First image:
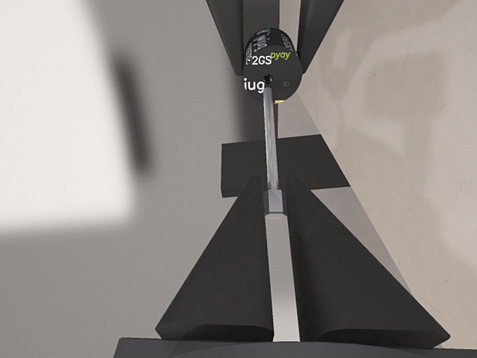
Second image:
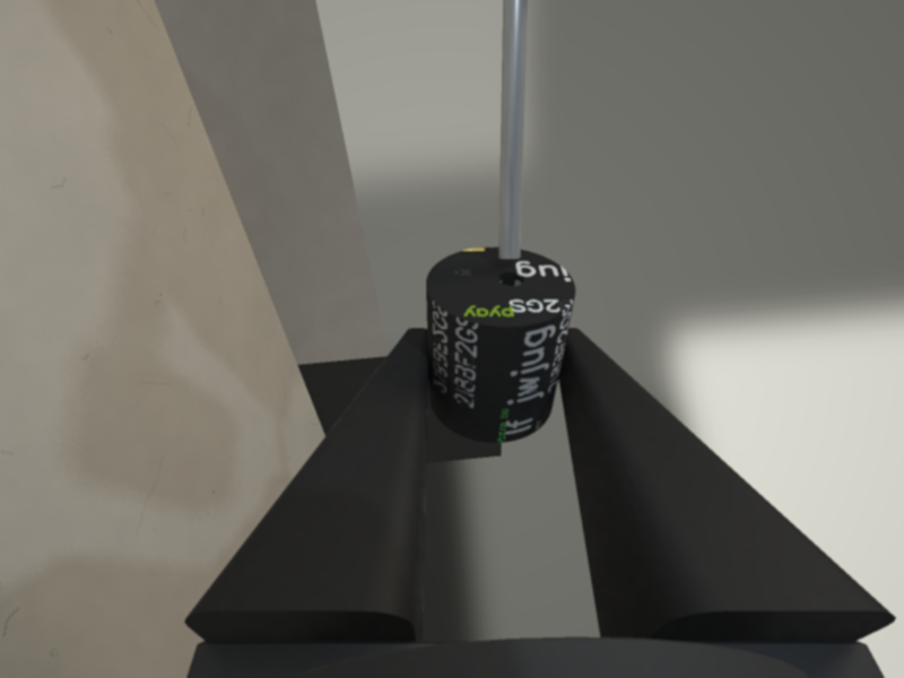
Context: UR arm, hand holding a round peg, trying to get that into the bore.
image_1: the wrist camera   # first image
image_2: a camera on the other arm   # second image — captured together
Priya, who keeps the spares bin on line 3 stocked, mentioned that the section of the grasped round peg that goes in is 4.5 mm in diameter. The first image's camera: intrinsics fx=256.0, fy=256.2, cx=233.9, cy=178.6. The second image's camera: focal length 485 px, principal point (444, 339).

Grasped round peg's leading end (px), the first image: (267, 90)
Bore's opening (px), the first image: (267, 79)
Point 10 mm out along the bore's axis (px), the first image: (268, 87)
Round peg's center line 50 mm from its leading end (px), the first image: (272, 176)
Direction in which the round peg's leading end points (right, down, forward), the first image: [0.01, -0.91, 0.42]
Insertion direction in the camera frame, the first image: [0.04, -0.69, 0.72]
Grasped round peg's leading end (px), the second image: (509, 257)
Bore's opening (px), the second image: (511, 279)
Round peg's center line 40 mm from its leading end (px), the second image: (514, 40)
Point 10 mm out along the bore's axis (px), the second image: (515, 234)
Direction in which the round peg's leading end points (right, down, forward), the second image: [0.02, 0.96, 0.29]
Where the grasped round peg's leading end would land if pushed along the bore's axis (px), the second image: (508, 266)
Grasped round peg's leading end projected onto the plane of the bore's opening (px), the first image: (267, 88)

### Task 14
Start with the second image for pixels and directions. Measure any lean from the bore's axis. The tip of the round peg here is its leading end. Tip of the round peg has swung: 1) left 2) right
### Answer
2

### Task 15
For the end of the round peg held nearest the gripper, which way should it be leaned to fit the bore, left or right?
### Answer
right

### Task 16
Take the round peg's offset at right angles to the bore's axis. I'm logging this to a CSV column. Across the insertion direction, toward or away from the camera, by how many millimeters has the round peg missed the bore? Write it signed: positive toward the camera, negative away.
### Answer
-5.0

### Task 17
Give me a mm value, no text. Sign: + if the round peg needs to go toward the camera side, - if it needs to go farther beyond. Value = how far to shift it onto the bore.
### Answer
5.0

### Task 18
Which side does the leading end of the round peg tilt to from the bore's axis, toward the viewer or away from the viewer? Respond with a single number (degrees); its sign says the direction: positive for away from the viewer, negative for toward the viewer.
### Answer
-21

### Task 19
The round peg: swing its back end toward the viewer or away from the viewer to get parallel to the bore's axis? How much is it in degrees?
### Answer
Toward, 21°

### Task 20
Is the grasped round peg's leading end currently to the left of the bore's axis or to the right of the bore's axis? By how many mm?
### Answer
Left, 0.8 mm

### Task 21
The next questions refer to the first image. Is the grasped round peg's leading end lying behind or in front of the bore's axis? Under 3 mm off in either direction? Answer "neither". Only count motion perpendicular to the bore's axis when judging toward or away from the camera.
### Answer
Behind
